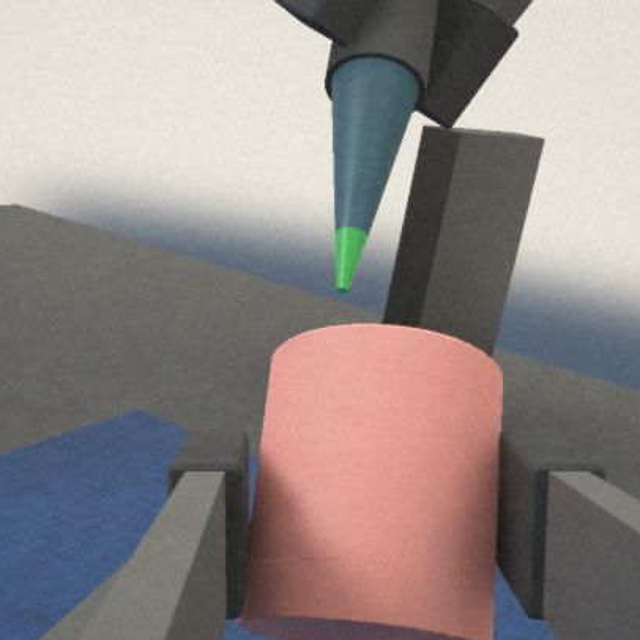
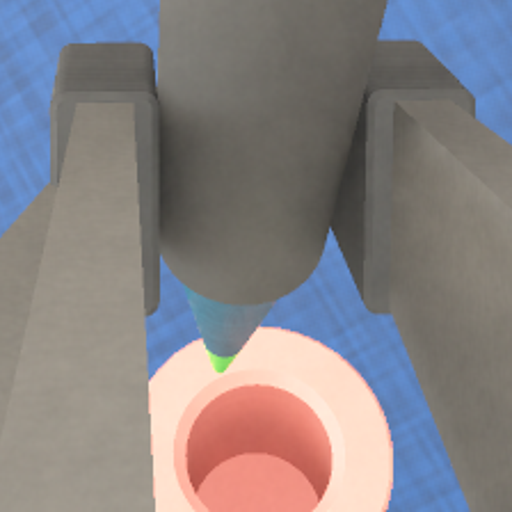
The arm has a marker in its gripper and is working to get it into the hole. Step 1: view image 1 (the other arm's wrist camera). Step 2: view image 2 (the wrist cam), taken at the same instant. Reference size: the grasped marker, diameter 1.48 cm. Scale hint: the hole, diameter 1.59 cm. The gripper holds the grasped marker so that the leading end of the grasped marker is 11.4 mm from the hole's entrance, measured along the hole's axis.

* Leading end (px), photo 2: [219, 366]
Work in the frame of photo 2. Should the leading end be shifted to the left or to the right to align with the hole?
Right
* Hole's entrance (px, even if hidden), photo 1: [385, 371]
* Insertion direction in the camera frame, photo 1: [-0.11, 0.93, -0.36]
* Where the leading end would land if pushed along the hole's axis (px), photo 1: [334, 370]
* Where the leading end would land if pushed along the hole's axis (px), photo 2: [221, 404]
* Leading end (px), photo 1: [342, 290]
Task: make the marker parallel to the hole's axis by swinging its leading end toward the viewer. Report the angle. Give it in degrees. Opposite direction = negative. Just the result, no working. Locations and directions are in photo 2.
0
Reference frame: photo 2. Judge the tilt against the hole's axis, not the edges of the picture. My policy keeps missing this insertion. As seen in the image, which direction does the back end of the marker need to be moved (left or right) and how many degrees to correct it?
Left, 4 degrees
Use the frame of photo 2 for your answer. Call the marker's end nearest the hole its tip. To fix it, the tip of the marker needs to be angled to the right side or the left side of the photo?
It needs to be angled to the right side.
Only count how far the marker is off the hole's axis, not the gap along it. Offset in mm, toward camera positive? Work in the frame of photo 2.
-5 mm
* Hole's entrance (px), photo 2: [258, 452]
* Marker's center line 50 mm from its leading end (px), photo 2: [253, 126]
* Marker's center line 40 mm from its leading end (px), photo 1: [380, 54]
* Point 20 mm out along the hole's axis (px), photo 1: [397, 232]
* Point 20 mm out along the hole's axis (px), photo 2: [260, 387]
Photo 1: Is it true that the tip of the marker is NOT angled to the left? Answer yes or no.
no
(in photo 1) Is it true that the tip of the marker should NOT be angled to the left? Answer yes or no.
yes
